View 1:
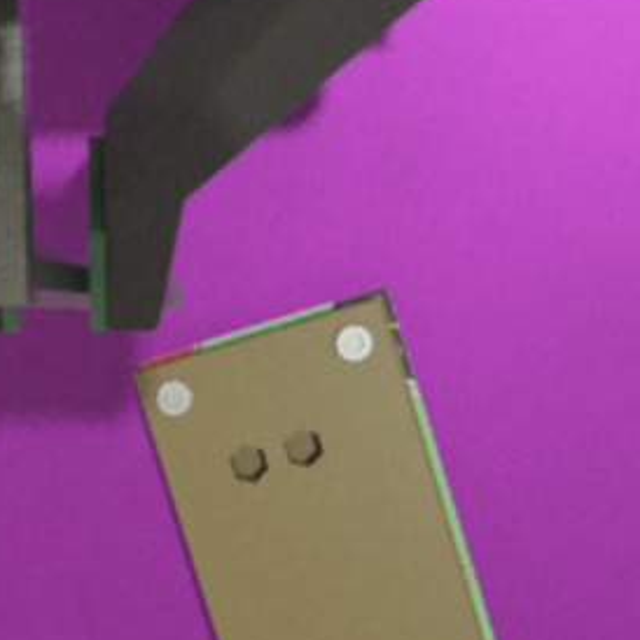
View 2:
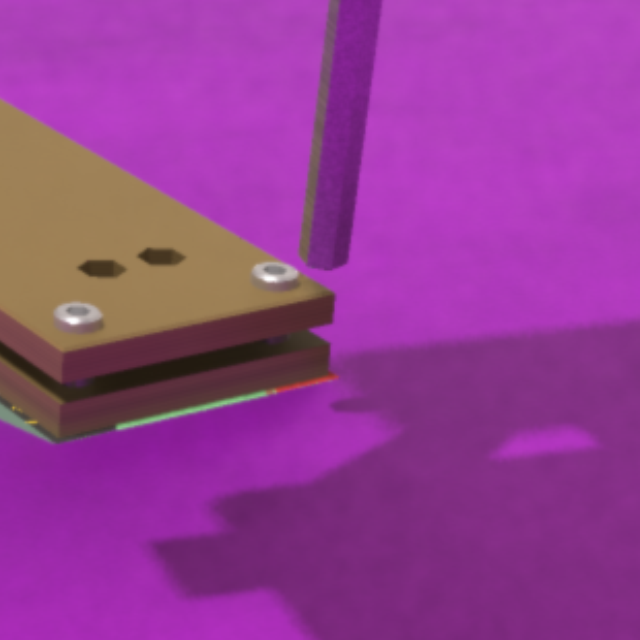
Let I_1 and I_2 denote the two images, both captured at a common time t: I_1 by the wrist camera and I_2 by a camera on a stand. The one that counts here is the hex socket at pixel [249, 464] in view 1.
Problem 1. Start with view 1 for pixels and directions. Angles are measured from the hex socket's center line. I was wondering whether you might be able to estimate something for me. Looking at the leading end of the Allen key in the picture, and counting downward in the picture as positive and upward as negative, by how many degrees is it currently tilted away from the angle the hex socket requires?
+3°
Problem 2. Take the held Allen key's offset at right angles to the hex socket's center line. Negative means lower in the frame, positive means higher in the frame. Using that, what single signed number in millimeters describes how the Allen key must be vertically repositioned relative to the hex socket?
-27 mm
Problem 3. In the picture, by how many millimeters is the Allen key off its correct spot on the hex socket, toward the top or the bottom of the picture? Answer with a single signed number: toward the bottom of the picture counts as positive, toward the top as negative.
-27 mm
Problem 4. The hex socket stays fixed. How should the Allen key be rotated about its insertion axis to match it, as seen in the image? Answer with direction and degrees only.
counterclockwise 16 degrees
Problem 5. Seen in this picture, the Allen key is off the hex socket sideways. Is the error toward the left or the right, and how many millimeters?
Toward the left, 11 mm
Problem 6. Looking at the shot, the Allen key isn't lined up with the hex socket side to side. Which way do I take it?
Right
